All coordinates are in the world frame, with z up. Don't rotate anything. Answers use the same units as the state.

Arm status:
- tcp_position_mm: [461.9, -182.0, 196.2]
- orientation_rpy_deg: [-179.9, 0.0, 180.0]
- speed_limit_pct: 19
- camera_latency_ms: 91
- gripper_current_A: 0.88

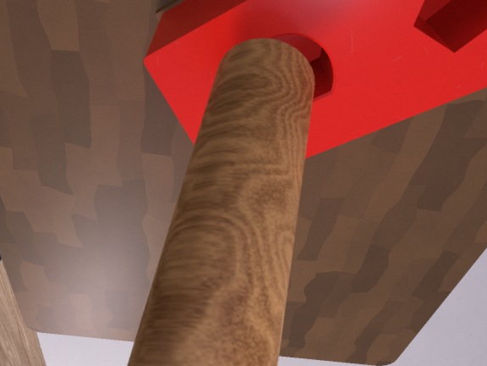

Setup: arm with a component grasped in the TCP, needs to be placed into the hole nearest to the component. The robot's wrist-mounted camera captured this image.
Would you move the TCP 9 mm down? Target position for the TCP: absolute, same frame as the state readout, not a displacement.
[461.9, -182.0, 187.2]
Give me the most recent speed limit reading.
19%
